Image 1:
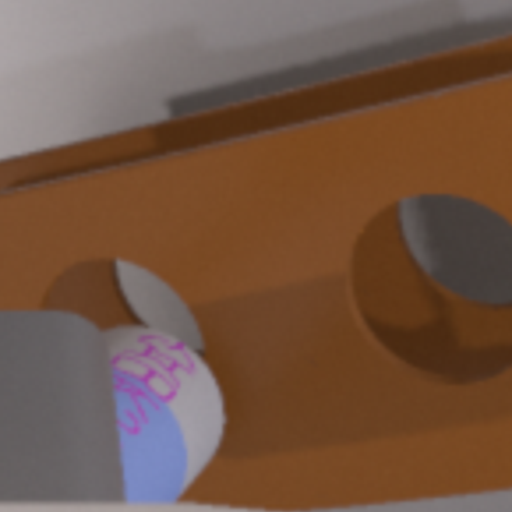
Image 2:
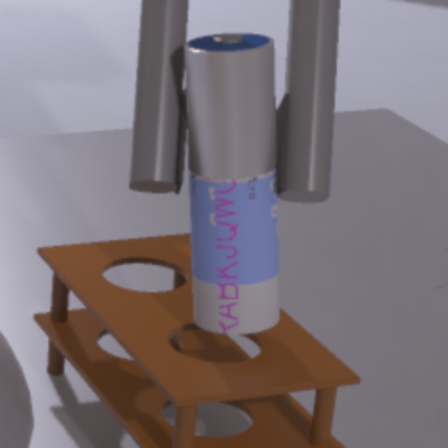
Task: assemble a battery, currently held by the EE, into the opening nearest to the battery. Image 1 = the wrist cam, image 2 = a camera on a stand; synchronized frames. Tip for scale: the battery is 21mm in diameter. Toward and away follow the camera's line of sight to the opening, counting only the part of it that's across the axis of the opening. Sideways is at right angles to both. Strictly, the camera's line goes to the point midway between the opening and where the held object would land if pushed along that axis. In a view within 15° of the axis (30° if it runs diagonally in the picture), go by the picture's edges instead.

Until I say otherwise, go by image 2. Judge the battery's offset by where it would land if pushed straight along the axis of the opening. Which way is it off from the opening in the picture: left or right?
Right
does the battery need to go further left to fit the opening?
yes
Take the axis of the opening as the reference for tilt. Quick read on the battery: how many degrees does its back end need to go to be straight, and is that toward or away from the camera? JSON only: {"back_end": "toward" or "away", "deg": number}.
{"back_end": "toward", "deg": 3}
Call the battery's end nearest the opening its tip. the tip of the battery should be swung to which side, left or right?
left
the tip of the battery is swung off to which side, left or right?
right
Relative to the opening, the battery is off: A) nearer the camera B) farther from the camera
B
